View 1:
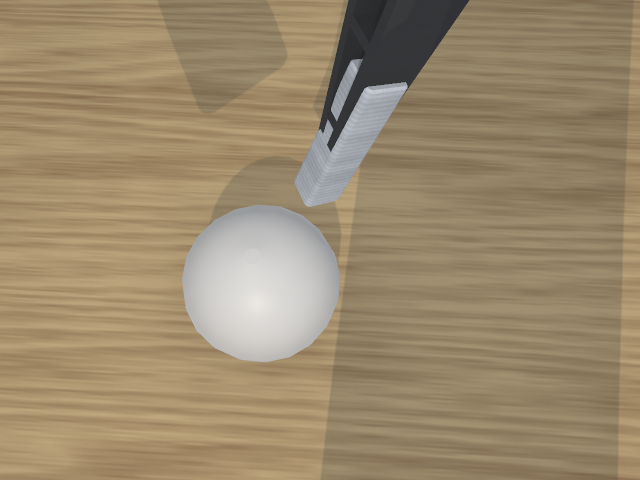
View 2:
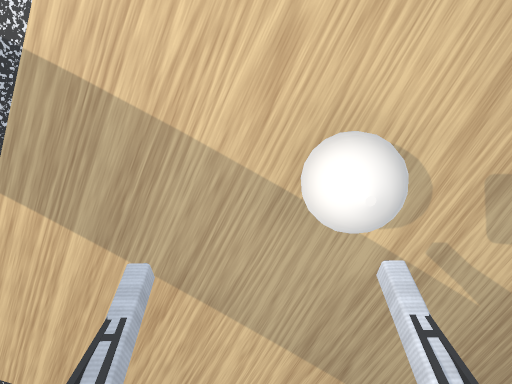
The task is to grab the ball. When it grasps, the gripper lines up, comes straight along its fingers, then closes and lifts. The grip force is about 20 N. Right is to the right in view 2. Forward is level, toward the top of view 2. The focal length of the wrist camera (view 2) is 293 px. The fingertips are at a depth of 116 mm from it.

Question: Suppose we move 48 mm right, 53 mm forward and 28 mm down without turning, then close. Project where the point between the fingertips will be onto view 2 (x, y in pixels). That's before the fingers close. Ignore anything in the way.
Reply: [378, 122]

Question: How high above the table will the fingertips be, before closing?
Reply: 39 mm

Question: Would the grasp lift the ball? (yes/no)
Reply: no

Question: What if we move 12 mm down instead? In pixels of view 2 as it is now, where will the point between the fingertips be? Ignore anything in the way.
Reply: [264, 252]
